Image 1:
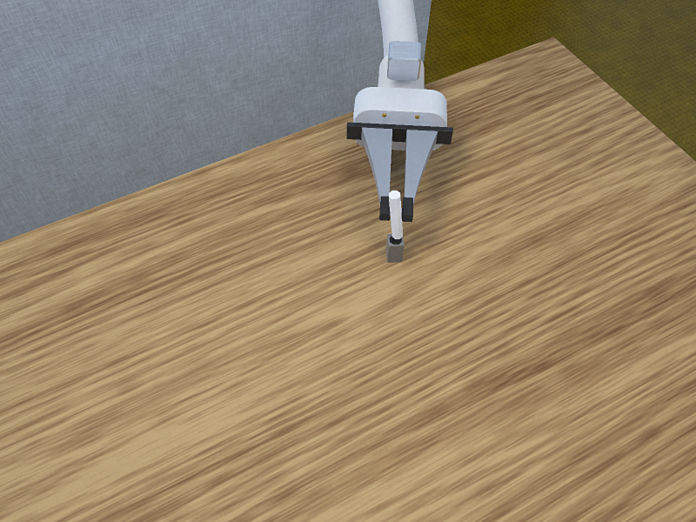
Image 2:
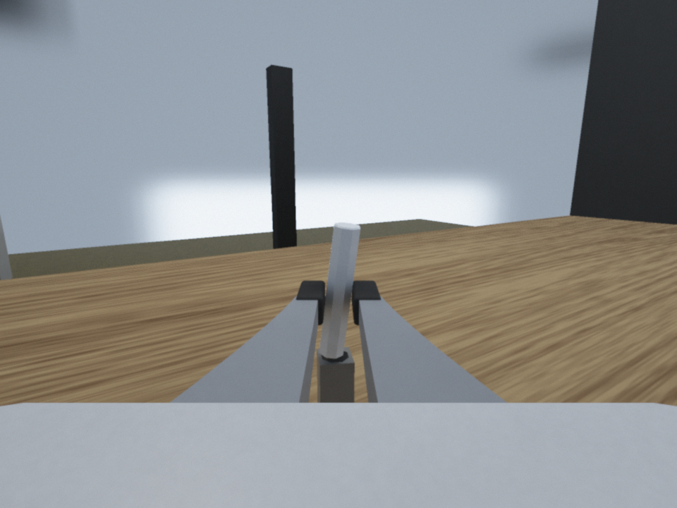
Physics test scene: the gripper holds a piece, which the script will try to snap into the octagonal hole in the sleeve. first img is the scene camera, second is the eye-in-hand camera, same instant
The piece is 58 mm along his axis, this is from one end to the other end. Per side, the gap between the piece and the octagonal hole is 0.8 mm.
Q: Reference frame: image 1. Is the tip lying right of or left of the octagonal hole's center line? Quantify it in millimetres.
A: Right, 1.5 mm
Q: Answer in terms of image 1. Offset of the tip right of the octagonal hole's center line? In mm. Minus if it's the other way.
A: 1.5
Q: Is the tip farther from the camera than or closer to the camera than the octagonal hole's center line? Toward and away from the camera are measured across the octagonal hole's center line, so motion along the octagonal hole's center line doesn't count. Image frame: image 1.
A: Farther
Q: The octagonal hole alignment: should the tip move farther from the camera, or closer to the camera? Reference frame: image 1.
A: Closer
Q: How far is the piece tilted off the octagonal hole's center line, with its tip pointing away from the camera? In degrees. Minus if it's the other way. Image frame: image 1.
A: -3.6
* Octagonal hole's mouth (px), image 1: (395, 239)
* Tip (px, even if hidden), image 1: (397, 235)
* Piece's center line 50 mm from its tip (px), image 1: (394, 200)
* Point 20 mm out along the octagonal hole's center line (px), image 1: (397, 227)
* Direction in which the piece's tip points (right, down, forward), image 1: [0.11, 0.62, 0.78]
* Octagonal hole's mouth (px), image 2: (334, 355)
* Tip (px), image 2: (331, 352)
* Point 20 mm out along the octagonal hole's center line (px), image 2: (334, 313)
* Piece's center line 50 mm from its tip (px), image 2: (344, 243)
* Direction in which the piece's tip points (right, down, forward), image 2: [-0.12, 0.95, 0.28]
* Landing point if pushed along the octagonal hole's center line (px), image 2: (331, 359)
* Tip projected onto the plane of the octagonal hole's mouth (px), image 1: (397, 237)
